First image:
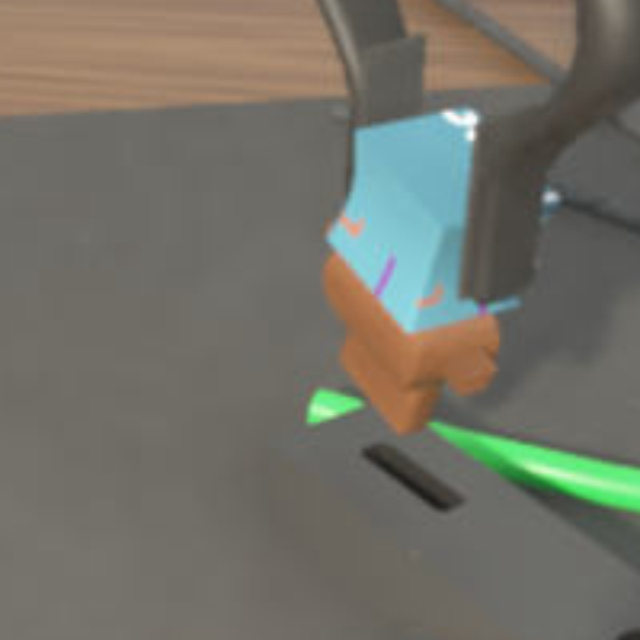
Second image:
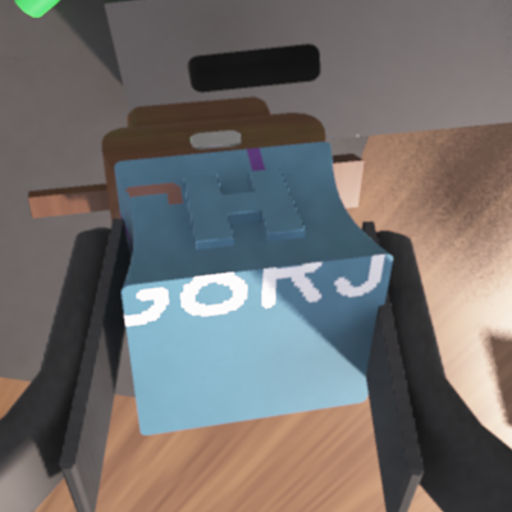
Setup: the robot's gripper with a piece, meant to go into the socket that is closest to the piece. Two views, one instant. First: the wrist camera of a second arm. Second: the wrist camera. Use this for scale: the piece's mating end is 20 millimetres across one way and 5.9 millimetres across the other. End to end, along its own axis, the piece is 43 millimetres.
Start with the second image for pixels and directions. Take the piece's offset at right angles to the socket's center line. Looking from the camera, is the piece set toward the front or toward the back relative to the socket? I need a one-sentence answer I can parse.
It is set toward the back.
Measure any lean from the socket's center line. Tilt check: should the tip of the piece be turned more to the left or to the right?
right
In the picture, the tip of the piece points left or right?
left
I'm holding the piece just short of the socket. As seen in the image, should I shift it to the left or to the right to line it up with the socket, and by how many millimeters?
To the right, 8.0 mm
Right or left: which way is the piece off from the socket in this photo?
It's off to the left.
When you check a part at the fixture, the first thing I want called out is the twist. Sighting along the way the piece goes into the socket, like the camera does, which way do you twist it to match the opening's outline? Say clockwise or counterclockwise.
counterclockwise
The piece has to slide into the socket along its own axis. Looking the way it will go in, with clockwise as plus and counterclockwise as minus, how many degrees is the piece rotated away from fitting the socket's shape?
+7°
